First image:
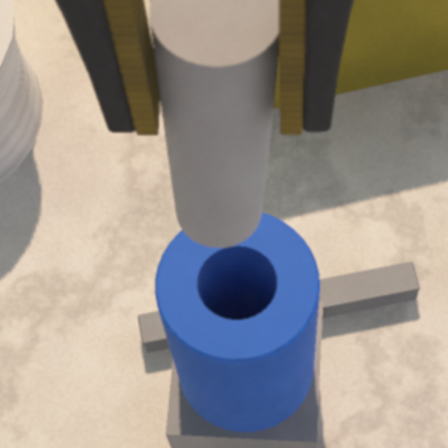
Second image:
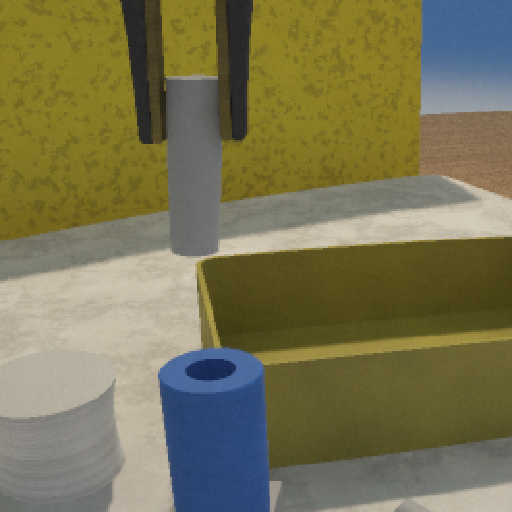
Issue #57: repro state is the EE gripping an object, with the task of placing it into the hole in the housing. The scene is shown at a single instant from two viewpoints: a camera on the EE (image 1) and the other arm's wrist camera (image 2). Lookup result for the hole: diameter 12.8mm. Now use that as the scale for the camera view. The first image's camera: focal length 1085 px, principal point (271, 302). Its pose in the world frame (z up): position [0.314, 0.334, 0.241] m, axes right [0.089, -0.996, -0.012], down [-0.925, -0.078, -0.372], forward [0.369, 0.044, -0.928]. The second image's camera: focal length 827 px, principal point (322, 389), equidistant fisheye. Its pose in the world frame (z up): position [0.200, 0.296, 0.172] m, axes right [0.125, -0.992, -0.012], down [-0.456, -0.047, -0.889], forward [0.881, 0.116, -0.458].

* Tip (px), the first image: (218, 209)
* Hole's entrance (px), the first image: (237, 282)
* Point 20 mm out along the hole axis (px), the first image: (231, 227)
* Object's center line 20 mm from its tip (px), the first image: (217, 124)
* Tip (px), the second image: (195, 249)
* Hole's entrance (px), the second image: (210, 369)
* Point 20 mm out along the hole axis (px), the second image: (205, 294)
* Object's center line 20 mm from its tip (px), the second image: (194, 164)
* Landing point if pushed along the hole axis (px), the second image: (204, 375)
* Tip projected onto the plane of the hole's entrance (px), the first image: (230, 301)
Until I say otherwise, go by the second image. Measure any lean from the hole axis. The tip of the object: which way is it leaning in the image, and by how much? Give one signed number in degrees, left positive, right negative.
3°
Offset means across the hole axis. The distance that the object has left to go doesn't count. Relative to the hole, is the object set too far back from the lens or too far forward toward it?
Too far forward toward the lens, 3.0 mm.
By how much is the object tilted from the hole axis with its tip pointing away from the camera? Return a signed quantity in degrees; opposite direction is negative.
-1
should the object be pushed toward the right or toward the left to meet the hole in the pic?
toward the right
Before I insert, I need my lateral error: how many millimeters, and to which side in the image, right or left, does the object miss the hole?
1.6 mm, left
